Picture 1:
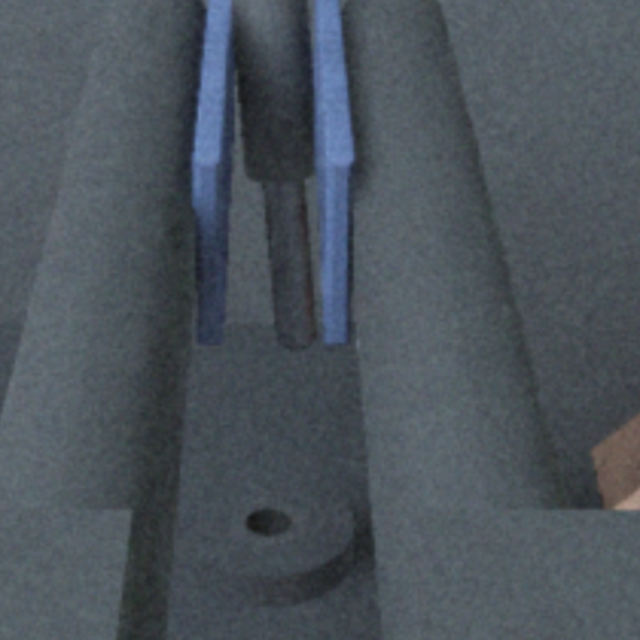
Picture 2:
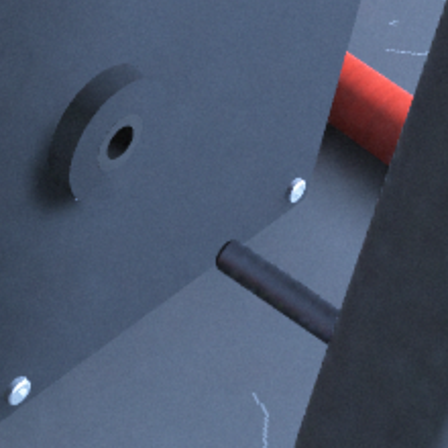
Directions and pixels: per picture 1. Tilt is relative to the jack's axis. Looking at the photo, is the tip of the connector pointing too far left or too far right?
It's pointing too far right.
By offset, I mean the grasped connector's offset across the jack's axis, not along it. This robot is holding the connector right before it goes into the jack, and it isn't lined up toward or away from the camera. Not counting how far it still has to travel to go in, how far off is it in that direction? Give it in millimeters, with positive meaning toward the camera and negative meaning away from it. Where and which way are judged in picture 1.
-2.0 mm
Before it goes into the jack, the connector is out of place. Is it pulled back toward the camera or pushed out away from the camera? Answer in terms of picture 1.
Pushed out
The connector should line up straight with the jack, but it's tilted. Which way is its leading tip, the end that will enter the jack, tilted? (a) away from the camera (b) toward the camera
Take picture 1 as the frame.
b
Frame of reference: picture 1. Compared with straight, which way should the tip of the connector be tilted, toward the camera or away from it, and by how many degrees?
Away from the camera, 3.2°
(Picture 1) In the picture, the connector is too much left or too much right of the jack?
Too much right
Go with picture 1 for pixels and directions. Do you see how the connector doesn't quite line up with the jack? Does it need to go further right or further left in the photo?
It needs to go further left.
